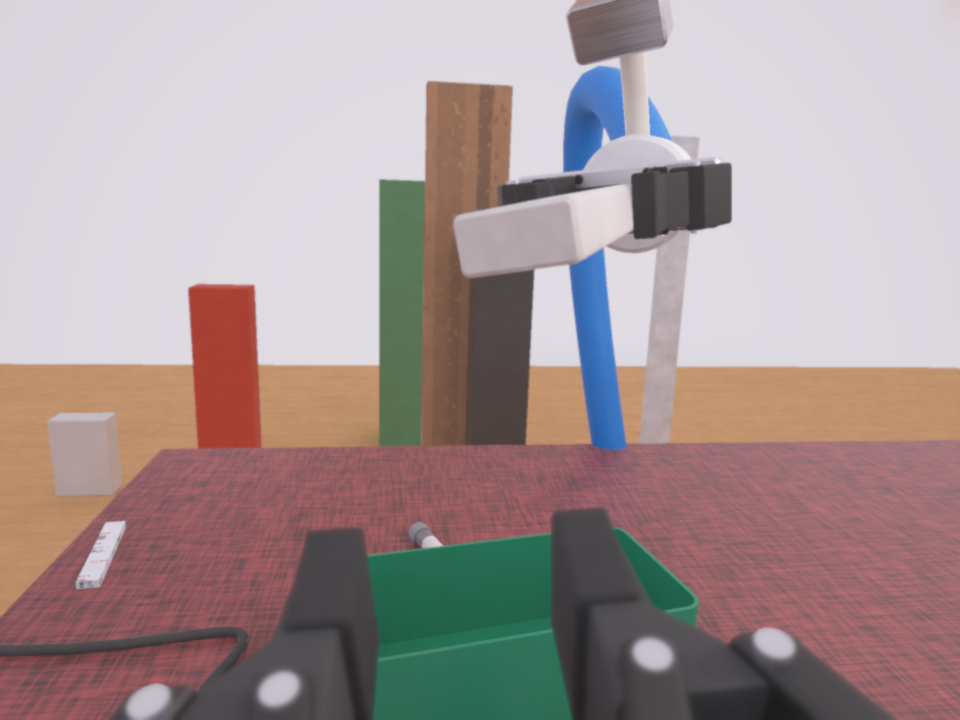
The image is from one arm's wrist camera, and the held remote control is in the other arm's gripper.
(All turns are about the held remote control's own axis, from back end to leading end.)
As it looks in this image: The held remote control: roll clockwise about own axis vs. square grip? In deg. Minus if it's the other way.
-4.7
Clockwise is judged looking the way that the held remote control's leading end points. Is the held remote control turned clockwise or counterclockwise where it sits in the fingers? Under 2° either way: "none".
Clockwise
